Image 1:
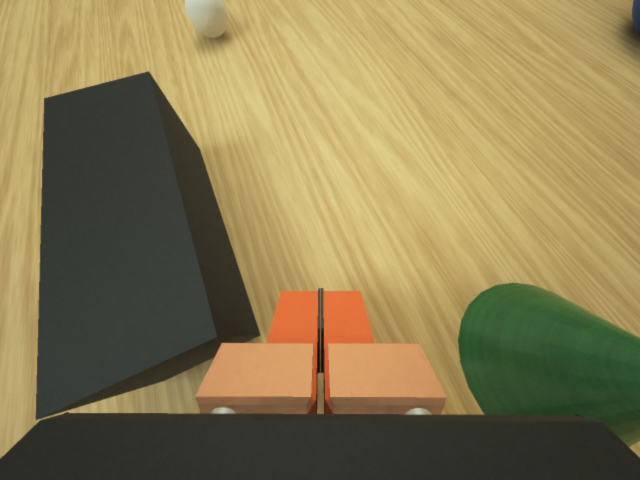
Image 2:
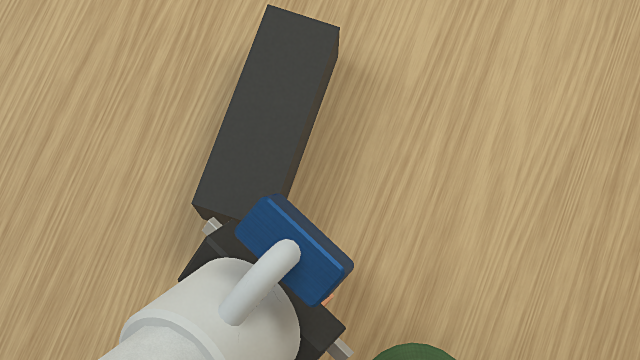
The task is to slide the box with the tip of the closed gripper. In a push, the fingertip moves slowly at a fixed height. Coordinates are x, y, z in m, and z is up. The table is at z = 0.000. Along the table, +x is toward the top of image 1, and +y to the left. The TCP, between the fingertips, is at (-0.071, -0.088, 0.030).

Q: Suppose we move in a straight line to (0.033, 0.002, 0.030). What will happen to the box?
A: It slides, and turns counterclockwise by about 10° (seen from above).

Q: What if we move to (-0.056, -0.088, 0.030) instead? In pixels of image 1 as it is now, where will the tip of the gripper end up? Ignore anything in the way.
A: (320, 271)

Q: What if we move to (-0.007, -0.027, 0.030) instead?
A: (200, 178)

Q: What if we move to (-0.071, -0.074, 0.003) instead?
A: (292, 313)
